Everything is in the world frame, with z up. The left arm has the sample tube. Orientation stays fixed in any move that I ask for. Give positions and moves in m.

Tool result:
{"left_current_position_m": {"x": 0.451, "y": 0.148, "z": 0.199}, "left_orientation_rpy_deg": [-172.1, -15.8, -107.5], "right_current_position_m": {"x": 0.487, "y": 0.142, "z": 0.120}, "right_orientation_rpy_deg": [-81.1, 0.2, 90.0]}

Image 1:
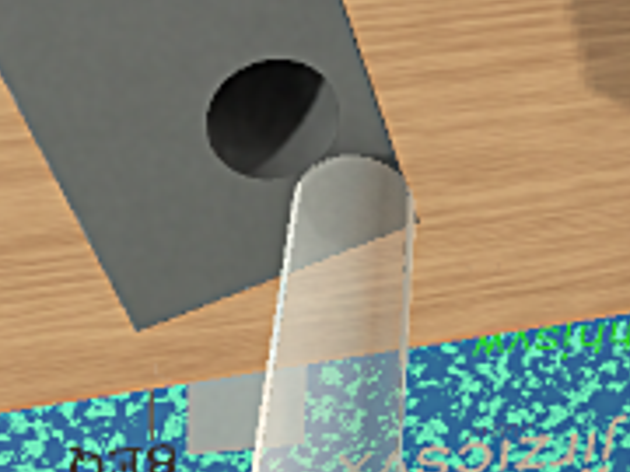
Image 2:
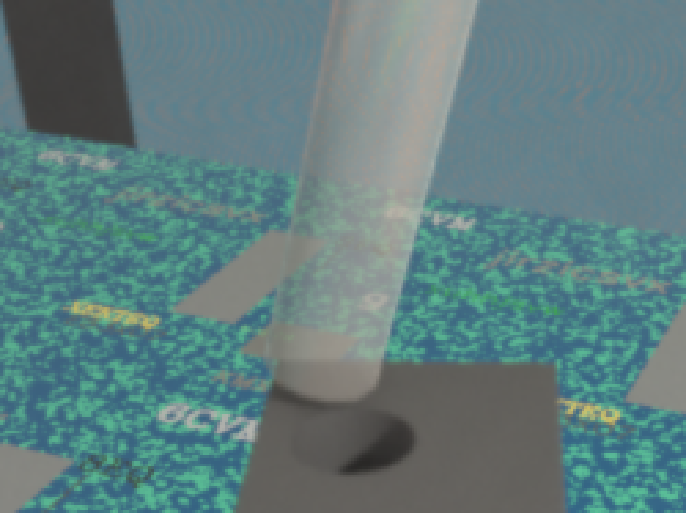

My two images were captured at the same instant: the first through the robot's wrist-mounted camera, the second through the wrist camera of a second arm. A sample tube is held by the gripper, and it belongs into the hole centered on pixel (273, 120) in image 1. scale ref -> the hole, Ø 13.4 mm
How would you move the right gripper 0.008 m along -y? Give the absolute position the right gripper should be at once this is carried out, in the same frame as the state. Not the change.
{"x": 0.487, "y": 0.134, "z": 0.120}
